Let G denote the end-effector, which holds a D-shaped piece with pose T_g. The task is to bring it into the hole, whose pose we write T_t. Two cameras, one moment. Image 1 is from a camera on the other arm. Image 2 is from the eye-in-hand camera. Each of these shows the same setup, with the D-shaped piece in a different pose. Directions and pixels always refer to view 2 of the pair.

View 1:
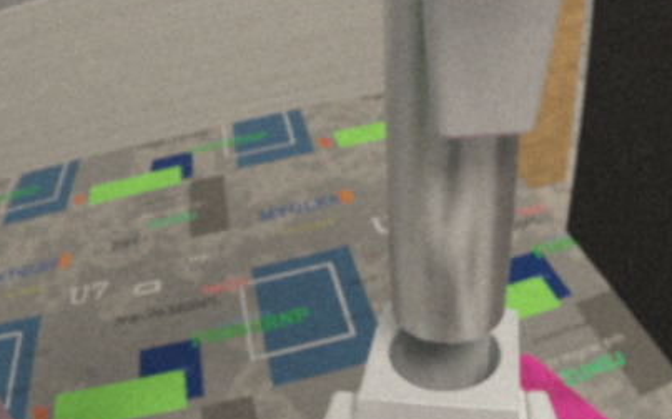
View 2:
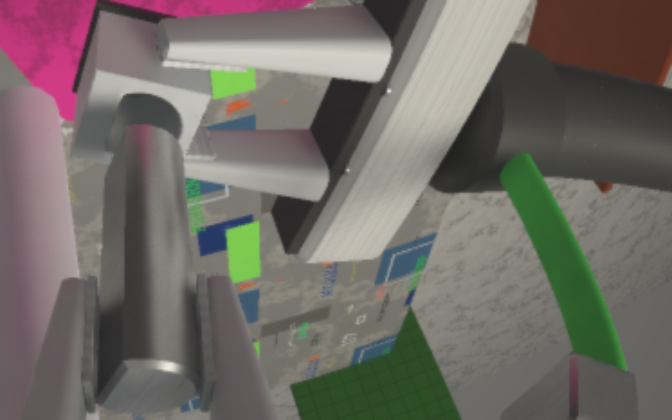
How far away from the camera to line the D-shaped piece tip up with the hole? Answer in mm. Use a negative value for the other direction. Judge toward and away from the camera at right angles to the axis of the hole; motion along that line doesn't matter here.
0
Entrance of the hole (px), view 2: (138, 128)
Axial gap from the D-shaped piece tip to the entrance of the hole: 11 mm

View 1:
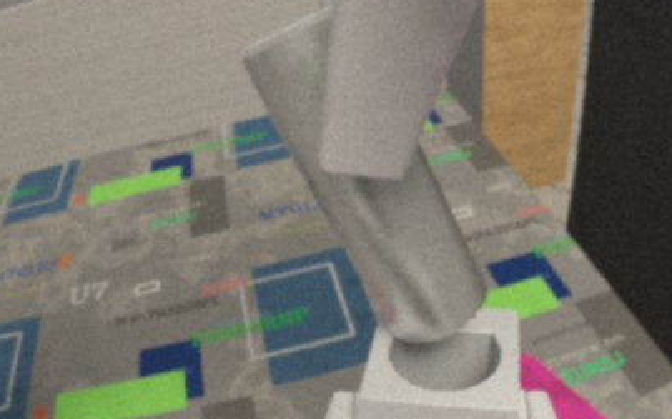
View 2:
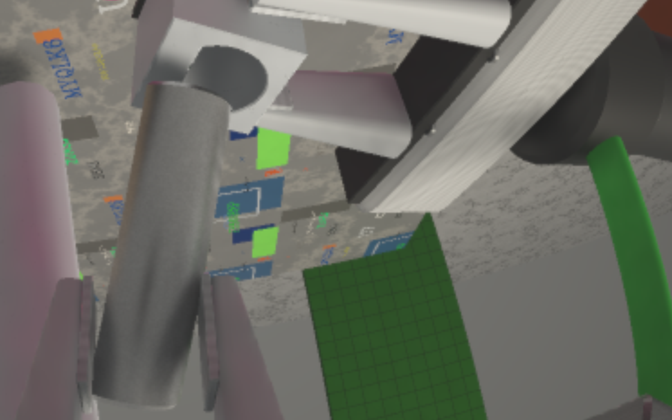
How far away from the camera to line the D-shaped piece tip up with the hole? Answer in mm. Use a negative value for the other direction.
1
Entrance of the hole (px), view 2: (215, 82)
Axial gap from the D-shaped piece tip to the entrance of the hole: 5 mm

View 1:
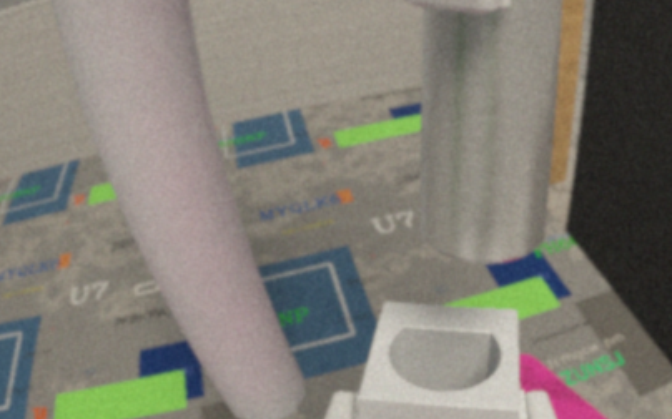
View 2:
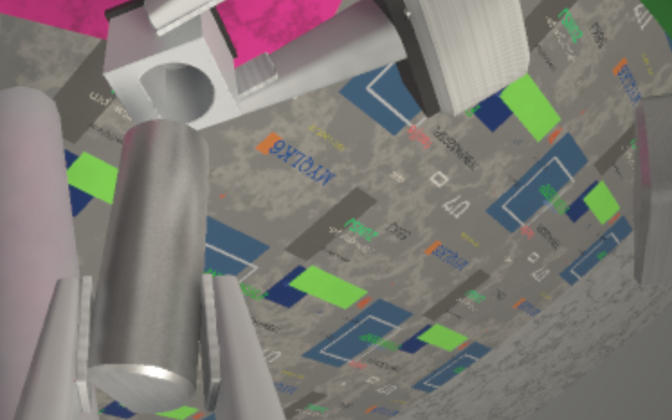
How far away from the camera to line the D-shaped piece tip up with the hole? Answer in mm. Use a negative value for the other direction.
6
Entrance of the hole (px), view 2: (174, 96)
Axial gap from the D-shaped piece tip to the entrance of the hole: 29 mm

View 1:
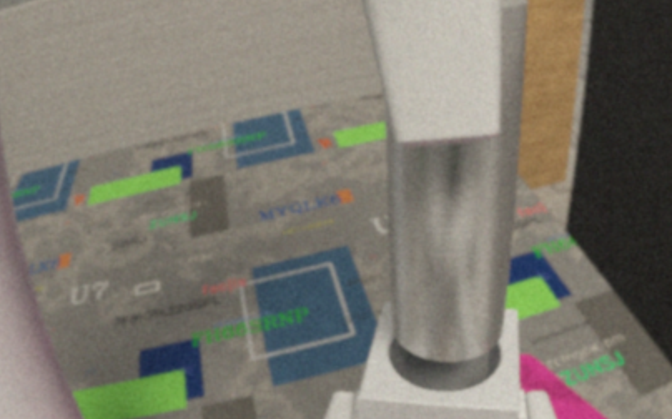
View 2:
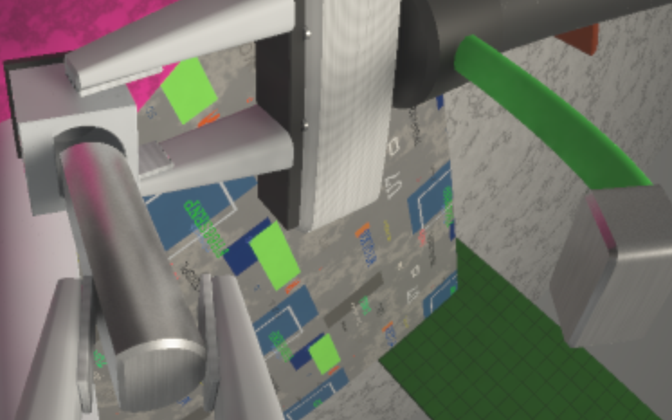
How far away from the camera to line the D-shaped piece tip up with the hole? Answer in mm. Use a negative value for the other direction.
0
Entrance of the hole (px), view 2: (82, 164)
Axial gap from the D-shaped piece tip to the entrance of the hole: 6 mm

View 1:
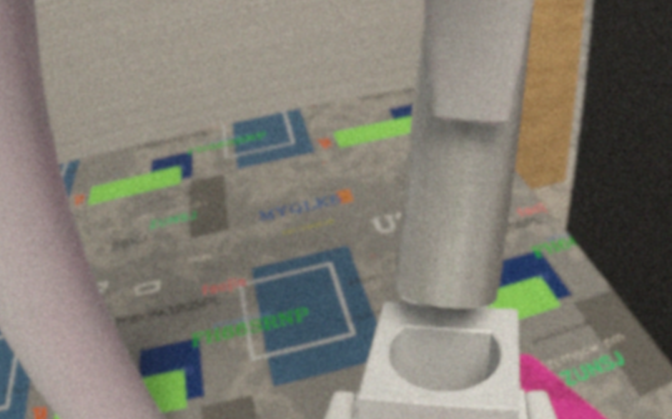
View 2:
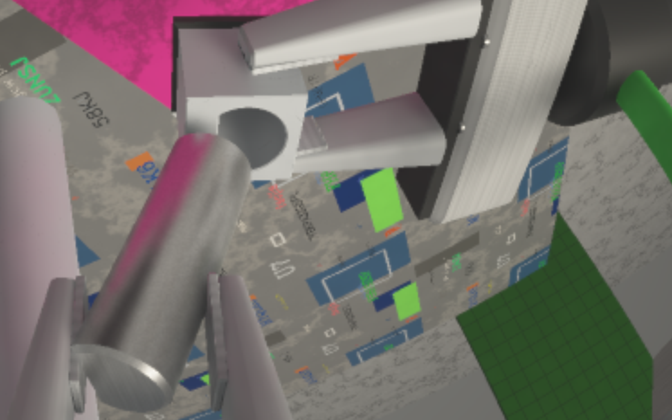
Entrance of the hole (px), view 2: (242, 142)
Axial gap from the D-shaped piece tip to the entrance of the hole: 7 mm

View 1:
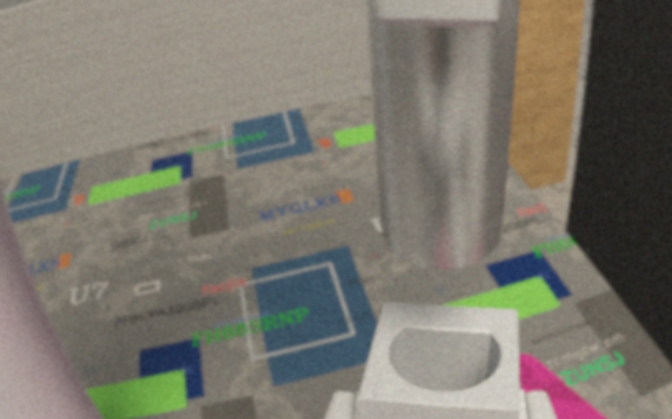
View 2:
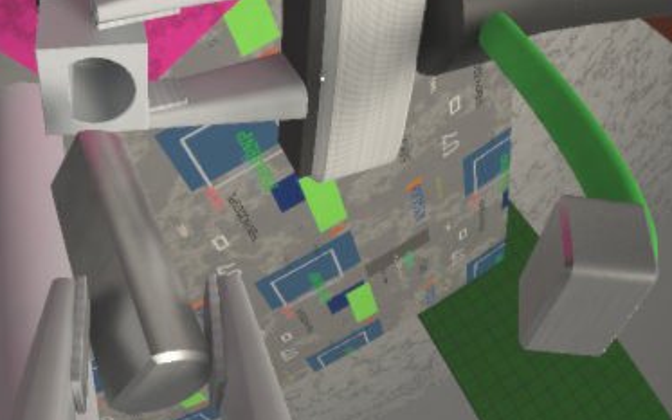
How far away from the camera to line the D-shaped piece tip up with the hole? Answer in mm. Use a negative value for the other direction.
-2
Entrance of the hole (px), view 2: (94, 92)
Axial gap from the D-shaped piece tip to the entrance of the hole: 28 mm
